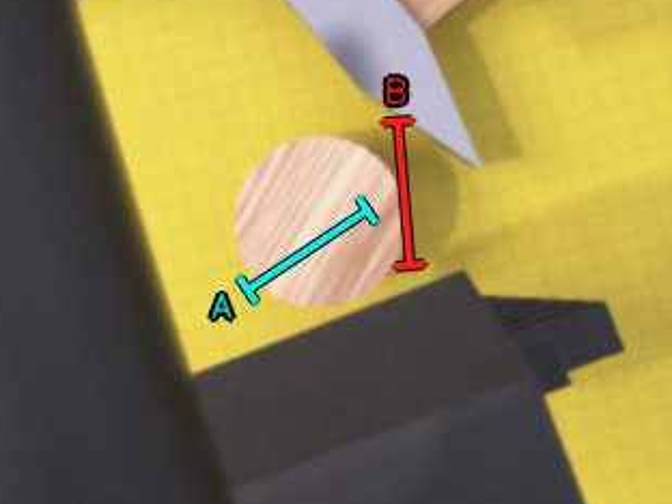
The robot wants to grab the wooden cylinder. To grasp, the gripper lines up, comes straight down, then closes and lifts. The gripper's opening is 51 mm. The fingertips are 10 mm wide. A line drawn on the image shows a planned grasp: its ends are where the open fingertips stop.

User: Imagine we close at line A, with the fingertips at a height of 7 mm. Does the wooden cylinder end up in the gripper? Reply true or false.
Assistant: false
